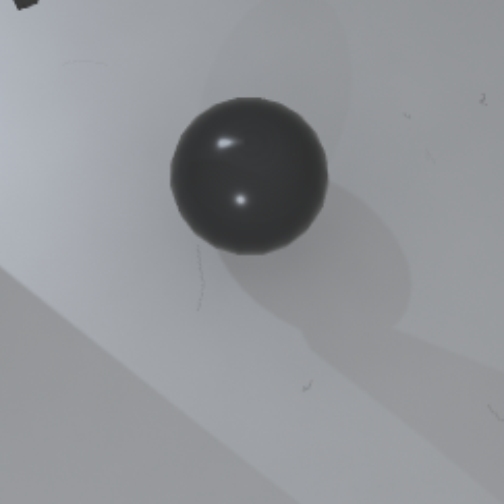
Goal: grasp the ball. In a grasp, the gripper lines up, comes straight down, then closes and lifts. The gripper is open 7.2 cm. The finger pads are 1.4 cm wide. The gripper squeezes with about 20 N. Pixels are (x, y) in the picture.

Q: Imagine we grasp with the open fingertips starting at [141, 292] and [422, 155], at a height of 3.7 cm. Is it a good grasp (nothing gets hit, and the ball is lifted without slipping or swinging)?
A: No
